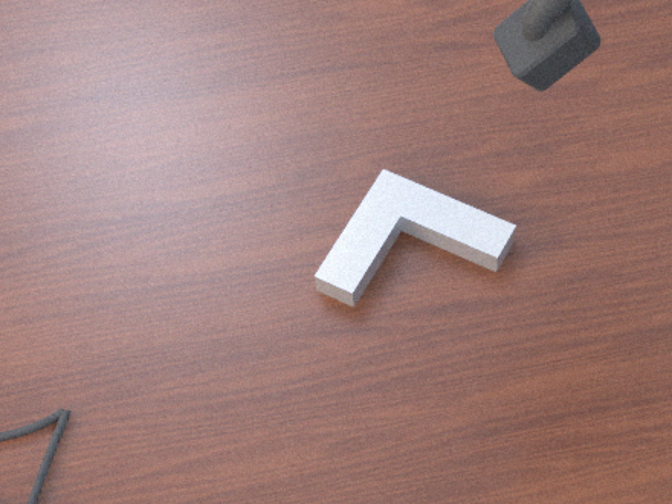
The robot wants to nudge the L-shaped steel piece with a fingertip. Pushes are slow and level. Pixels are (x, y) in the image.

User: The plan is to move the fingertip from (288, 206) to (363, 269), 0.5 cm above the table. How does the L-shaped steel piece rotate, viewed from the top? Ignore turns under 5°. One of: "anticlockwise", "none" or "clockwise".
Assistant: anticlockwise
